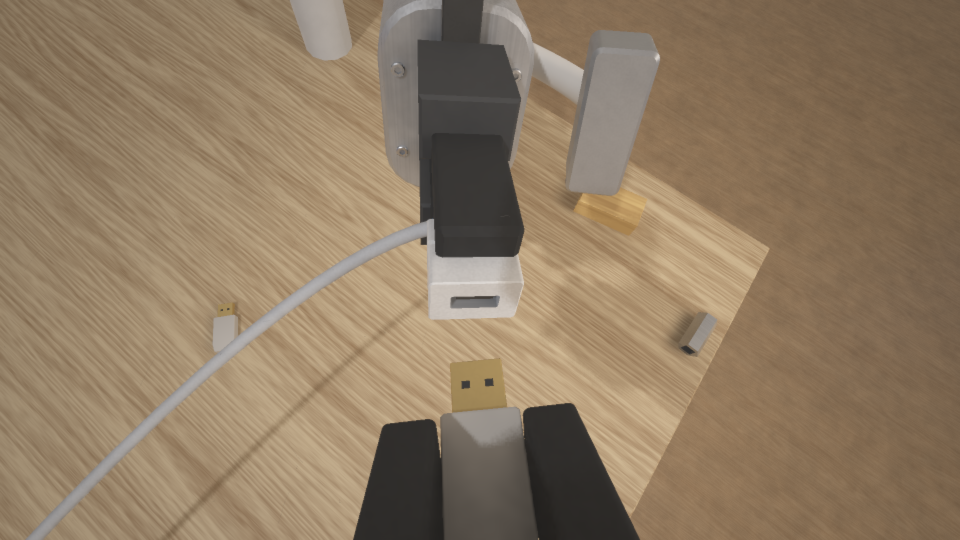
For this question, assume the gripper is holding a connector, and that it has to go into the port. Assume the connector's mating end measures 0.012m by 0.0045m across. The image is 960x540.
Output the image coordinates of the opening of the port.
(474, 302)
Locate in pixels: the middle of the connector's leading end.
(475, 364)
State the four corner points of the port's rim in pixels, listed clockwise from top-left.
(450, 296), (500, 295), (497, 307), (449, 308)
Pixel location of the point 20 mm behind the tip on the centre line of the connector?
(483, 453)
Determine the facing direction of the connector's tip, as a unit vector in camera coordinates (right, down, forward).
[-0.09, -0.79, 0.60]
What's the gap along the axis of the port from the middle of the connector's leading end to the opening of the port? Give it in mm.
16.2 mm
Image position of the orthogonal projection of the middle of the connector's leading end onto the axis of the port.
(481, 358)
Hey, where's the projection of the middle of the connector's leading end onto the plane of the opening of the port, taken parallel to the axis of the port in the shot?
(469, 307)
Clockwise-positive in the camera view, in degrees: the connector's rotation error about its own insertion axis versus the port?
-8°
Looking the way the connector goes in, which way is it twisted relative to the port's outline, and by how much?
Counterclockwise, 8°
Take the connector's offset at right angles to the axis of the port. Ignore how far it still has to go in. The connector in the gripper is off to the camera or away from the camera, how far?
Away from the camera, 2.3 mm.
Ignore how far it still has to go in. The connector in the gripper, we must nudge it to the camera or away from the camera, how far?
To the camera, 2.3 mm.
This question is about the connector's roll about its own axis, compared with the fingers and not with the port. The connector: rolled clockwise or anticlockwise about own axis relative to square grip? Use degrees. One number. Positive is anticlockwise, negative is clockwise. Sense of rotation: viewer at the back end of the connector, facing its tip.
0
